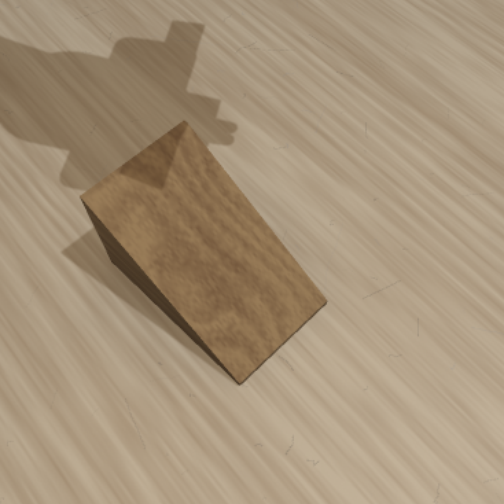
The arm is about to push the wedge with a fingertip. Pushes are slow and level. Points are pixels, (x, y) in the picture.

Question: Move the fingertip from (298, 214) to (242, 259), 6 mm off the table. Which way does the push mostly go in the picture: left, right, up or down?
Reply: left

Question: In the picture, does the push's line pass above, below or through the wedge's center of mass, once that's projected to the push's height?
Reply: Below it

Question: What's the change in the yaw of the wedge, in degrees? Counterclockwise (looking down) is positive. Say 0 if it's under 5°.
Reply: -17
